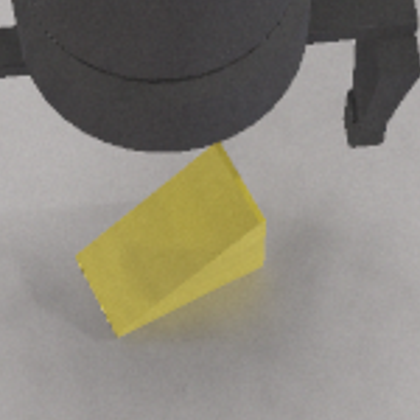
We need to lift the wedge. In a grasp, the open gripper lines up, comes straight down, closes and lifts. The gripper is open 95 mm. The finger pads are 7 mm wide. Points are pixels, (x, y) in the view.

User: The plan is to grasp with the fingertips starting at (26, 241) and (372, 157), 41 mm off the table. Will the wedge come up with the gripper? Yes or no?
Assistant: No
